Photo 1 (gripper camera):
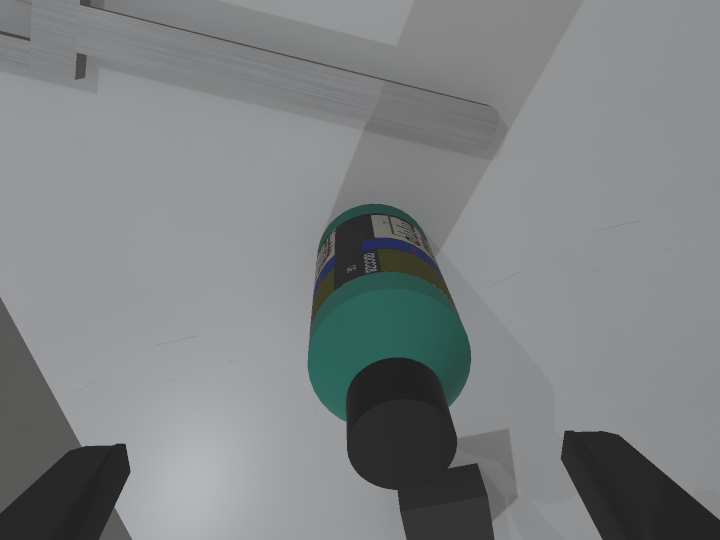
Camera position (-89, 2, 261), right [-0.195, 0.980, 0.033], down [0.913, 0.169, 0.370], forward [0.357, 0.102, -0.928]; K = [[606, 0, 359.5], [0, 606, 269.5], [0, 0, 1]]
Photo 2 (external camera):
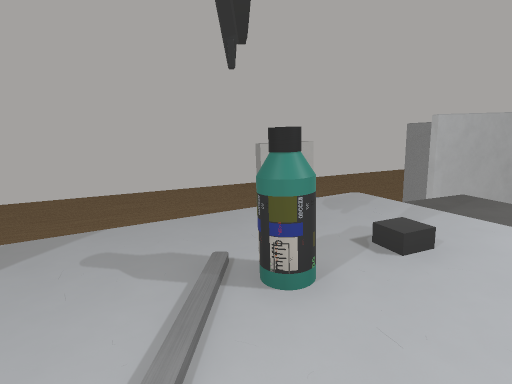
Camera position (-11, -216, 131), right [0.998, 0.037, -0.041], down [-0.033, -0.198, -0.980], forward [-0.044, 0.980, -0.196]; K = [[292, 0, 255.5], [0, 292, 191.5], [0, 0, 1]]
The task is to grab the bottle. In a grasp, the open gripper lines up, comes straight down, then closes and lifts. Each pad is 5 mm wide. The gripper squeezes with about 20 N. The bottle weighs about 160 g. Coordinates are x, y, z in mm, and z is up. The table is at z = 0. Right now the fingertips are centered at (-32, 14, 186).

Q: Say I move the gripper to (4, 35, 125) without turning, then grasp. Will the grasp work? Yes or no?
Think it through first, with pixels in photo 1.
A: Open fingertips: (275, 424) and (516, 417)
Their height above the table: 125 mm
Way in: clear.
The fingers overlap it by 11 mm from their tips.
Width at the pads: 27 mm
Once gripped, the pads press on it head-on.
Weight: about 160 g
Center of mass: (381, 312), 0 mm horizontally from the middle of where it's gripped
The pads can hold that.
Answer: Yes

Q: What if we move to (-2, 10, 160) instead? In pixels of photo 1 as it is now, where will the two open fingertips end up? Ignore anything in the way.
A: (140, 486) and (454, 477)

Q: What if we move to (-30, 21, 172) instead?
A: (195, 414) and (567, 403)

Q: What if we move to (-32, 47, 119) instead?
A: (341, 302) and (591, 296)
